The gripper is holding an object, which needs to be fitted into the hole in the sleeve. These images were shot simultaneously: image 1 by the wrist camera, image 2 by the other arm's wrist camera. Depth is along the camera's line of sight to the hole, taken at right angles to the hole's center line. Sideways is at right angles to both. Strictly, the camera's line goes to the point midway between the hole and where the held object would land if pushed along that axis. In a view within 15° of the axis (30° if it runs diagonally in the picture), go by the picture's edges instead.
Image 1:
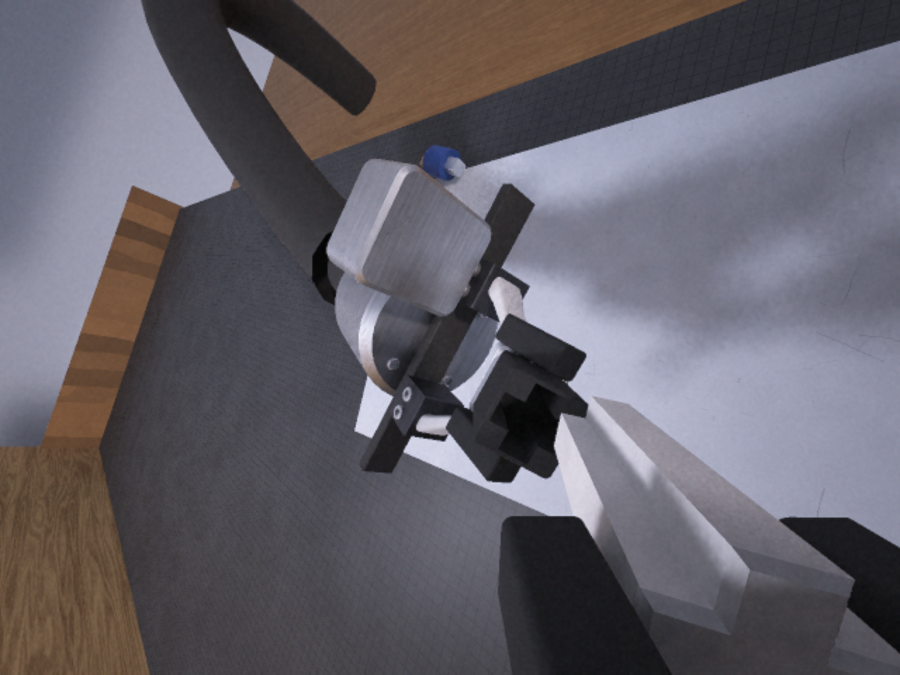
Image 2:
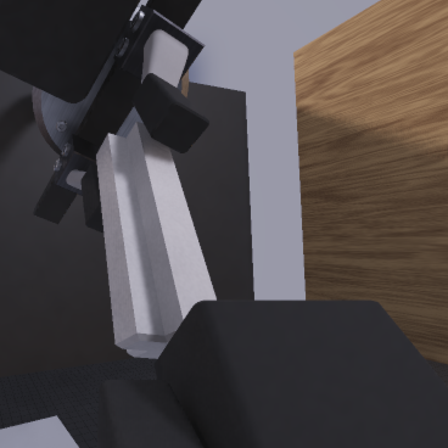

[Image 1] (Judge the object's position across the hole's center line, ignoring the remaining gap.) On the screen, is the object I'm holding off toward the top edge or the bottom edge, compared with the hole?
bottom

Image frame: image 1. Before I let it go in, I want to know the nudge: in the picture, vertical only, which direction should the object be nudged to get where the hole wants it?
Up

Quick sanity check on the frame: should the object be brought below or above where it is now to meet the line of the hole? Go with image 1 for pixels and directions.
Above

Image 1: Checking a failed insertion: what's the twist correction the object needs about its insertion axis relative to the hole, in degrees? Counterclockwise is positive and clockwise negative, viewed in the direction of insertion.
-17°

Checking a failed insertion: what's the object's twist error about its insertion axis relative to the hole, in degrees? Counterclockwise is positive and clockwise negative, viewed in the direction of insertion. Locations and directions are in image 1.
17°

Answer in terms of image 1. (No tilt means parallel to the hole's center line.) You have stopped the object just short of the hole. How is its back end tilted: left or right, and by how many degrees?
Left, 8°

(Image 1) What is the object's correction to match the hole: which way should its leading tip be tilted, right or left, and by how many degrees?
Left, 8 degrees

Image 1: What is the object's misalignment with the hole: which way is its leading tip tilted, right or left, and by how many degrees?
Right, 8 degrees

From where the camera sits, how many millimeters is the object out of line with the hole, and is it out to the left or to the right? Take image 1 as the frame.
15 mm, to the right

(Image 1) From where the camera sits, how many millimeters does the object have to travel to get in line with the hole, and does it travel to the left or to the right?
15 mm, to the left

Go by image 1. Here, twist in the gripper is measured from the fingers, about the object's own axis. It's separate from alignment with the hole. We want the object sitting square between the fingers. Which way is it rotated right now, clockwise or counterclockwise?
Right now it's rotated clockwise, by 9°.

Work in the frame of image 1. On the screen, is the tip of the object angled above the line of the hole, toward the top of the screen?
No

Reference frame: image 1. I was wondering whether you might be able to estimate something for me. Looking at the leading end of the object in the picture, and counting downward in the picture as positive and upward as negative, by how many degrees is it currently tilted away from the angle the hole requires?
+4°
